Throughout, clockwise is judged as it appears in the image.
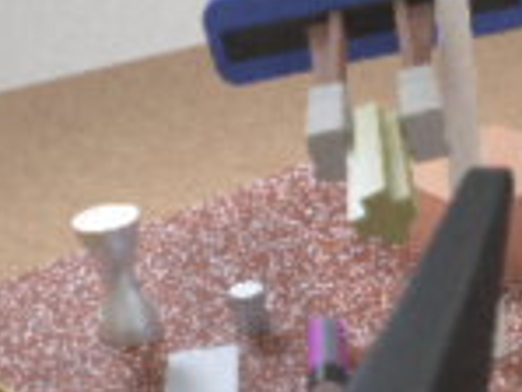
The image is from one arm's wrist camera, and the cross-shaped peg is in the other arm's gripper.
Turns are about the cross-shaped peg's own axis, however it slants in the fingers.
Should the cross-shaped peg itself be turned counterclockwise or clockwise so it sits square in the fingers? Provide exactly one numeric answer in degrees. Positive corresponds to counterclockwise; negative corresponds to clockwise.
-12
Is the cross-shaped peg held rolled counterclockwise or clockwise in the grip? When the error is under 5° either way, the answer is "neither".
counterclockwise
